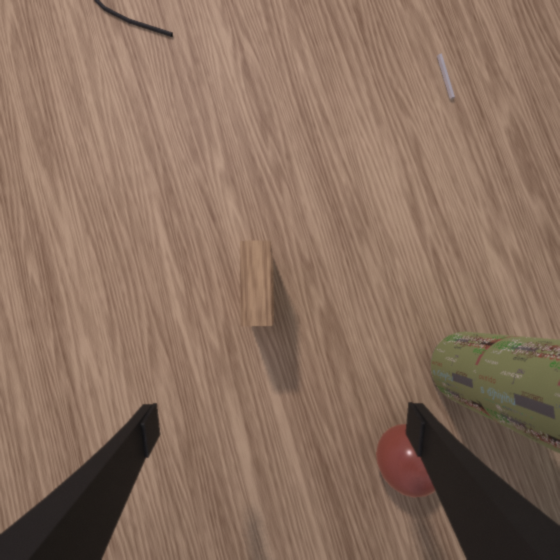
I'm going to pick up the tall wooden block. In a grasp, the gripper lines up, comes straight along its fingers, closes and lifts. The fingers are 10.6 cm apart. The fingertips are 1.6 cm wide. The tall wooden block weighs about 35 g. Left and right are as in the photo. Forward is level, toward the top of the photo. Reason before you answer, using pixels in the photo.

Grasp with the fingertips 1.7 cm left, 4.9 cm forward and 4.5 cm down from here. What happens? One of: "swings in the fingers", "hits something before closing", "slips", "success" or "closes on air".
Open fingertips: [161, 306] and [344, 304]
Their height above the table: 6.8 cm
Way in: clear.
Between the pads: nothing. They close 0.5 cm short of it.
Answer: closes on air
